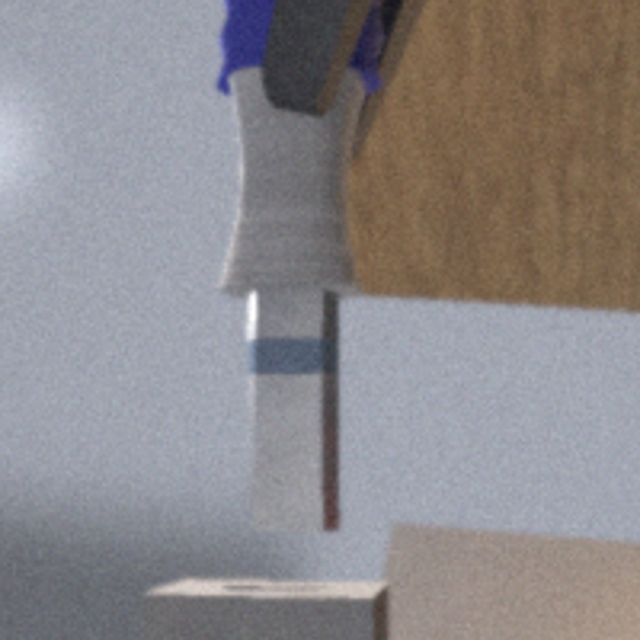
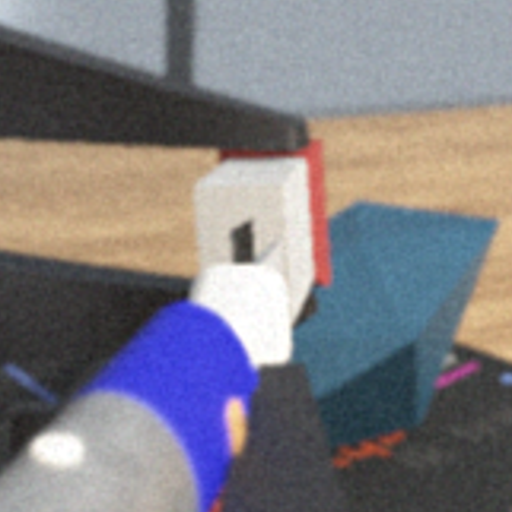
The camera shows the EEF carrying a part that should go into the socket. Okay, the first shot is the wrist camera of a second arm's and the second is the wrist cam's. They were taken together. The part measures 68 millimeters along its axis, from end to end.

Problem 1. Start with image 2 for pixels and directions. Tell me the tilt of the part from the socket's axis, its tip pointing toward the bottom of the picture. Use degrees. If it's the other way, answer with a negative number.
0
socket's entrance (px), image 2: [243, 255]
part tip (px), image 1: [291, 530]
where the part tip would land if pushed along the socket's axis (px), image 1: [292, 583]
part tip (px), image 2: [275, 270]
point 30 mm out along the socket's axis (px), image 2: [170, 350]
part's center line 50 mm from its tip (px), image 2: [118, 496]
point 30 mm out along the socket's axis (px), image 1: [277, 149]
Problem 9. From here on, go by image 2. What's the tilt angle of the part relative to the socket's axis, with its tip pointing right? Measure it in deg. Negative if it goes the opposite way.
1
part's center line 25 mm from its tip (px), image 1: [294, 180]
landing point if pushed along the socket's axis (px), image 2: [280, 261]
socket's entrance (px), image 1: [271, 588]
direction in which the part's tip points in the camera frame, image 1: [0.01, 1.00, -0.04]
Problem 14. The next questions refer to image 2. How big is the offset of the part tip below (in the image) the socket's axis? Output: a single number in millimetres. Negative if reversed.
0.5
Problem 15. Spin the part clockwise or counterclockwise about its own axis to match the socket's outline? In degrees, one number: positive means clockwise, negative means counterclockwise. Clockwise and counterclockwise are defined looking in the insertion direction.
-1
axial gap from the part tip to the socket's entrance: 3.7 mm
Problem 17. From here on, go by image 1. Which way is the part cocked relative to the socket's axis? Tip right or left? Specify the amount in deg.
0°
